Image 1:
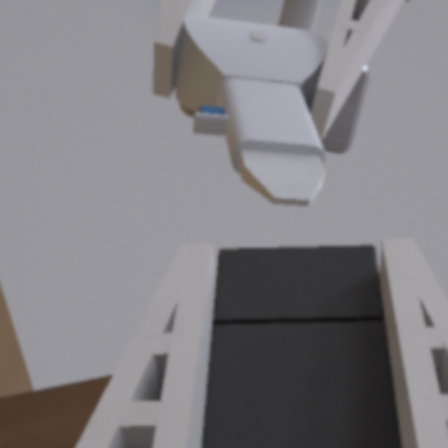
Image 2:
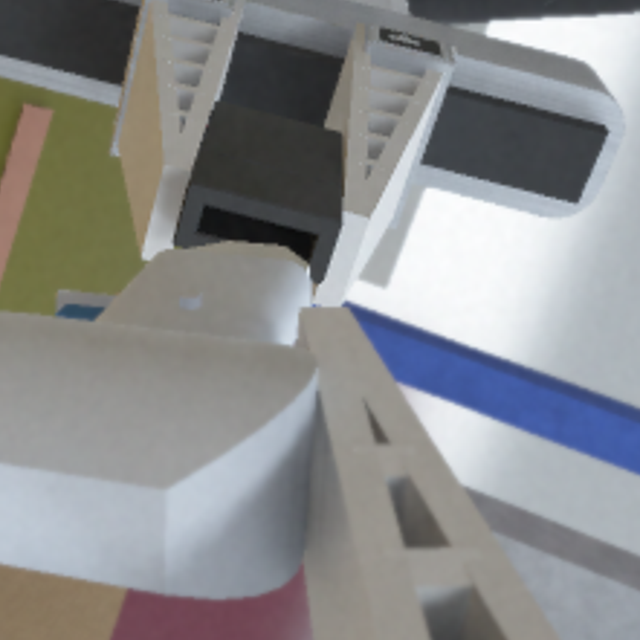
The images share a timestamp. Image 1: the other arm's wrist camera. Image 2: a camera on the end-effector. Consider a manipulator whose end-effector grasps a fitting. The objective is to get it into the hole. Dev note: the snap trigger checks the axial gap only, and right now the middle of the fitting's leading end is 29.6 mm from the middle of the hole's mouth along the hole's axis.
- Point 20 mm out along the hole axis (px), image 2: (246, 289)
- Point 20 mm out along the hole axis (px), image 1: (295, 191)
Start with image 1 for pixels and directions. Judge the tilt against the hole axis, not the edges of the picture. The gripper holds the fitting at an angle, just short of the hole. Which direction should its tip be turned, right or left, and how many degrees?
Left, 10 degrees
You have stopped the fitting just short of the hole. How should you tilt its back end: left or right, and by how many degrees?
Right, 10°
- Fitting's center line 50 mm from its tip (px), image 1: (251, 71)
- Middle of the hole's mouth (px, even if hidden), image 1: (297, 271)
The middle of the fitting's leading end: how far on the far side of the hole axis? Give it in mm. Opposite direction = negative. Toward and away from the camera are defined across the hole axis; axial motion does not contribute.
9.3
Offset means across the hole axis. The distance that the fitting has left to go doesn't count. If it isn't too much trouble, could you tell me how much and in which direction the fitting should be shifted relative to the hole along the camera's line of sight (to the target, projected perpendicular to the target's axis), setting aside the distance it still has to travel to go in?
9.3 mm toward the camera
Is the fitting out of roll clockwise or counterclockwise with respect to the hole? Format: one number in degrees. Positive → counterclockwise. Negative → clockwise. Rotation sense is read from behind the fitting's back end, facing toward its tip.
14
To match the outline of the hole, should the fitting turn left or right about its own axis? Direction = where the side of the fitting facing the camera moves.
Left
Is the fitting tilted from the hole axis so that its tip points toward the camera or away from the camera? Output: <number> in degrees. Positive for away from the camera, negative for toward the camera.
0
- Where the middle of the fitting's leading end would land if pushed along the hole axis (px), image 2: (269, 170)
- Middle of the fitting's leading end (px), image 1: (291, 202)
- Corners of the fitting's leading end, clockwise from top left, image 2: (229, 240), (284, 245), (283, 257), (228, 252)
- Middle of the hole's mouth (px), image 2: (255, 234)
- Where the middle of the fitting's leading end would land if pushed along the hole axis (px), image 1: (293, 317)
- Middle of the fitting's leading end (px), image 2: (256, 249)
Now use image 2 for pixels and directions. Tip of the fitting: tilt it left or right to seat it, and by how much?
Left by 10°
